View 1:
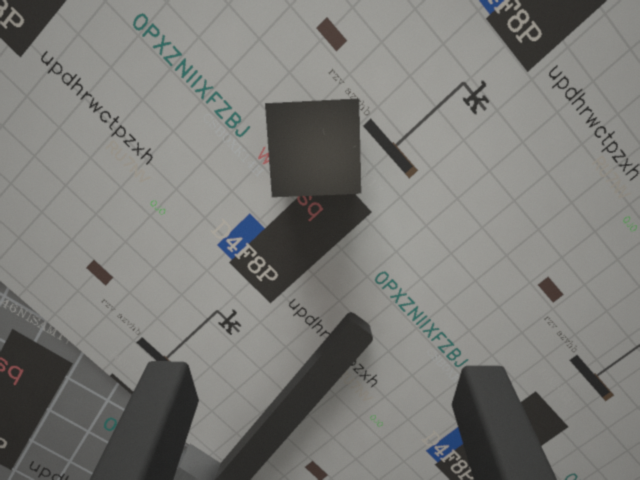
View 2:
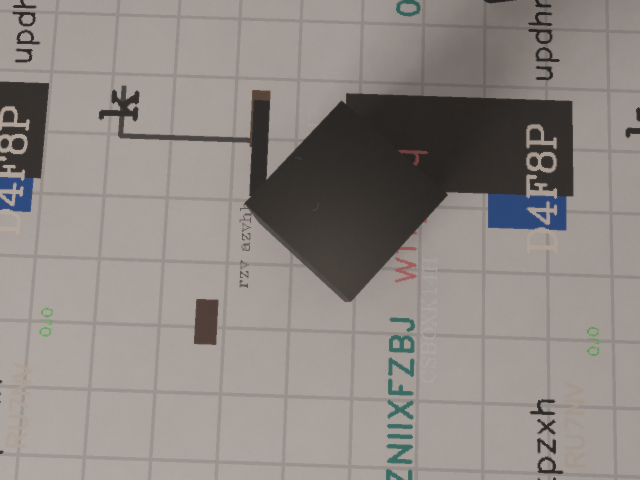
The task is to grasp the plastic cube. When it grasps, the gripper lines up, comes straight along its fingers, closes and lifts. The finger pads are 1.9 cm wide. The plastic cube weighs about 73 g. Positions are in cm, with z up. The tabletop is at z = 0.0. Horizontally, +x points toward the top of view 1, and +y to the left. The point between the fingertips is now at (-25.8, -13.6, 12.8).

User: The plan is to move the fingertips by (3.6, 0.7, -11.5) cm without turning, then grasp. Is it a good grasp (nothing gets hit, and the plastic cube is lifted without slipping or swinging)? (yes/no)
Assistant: no

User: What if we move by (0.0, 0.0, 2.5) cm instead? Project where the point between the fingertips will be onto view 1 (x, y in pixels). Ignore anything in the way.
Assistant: (322, 451)

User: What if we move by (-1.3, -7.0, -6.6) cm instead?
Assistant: (477, 327)
